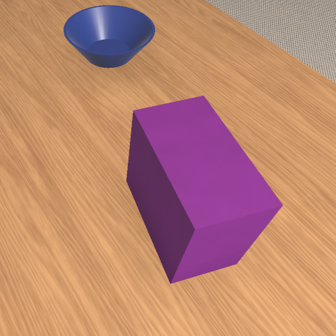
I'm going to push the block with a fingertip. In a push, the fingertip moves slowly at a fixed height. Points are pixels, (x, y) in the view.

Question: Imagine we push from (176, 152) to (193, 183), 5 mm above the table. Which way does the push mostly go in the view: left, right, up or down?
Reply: down

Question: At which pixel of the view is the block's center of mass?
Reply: (186, 190)

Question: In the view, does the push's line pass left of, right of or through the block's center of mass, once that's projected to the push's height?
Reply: Right of it

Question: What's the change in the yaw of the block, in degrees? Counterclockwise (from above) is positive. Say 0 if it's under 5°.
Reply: -11
